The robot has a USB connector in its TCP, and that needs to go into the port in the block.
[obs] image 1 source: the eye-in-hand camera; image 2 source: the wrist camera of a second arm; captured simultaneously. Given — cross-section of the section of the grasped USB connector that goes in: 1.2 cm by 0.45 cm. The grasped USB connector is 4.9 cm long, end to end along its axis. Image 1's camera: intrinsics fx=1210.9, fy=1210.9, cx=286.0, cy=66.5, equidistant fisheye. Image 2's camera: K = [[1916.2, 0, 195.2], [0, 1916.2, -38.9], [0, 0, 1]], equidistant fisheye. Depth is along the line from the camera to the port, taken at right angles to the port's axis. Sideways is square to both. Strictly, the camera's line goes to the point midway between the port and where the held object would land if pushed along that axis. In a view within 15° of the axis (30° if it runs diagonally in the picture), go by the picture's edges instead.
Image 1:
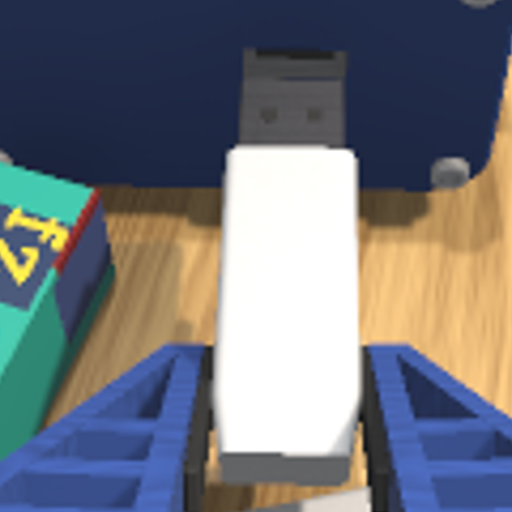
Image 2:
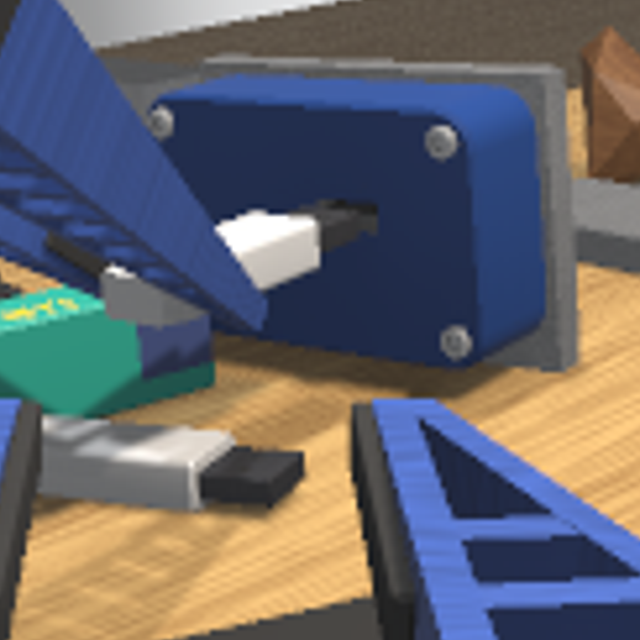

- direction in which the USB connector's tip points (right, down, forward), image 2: [0.66, -0.14, 0.74]
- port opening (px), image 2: (348,215)
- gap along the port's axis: 4 mm
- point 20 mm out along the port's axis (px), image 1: (292,195)
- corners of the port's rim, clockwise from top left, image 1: (241,49), (347,50), (346,80), (243,78)
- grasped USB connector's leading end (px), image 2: (331,222)
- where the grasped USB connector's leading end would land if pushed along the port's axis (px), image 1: (292,65)
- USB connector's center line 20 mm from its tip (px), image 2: (255,252)
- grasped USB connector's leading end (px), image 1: (292,91)
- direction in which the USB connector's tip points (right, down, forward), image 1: [0.02, -0.72, 0.69]
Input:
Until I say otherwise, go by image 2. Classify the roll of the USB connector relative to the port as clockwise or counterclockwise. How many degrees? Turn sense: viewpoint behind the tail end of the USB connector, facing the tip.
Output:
0°
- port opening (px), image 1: (294,64)
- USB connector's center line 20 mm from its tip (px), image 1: (289,227)
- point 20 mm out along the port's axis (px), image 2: (273,244)
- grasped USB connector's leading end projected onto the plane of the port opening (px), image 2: (347,216)
